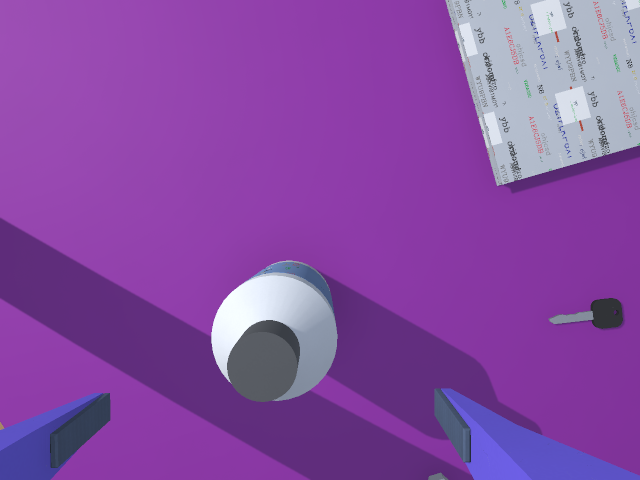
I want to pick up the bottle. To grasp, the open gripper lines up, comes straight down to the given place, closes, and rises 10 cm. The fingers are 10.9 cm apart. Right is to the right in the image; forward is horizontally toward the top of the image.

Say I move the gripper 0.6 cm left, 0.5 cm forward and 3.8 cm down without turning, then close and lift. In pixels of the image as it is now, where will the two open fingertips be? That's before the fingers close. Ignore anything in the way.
(136, 360) and (396, 356)

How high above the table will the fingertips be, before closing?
15.0 cm

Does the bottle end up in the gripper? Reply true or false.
true

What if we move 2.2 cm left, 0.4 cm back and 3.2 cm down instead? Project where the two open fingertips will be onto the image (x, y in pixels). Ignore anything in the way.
(93, 384) and (361, 381)

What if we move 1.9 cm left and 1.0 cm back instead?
(55, 434) and (378, 430)

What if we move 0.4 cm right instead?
(122, 406) and (445, 401)

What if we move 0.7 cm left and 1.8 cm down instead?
(114, 387) and (404, 383)
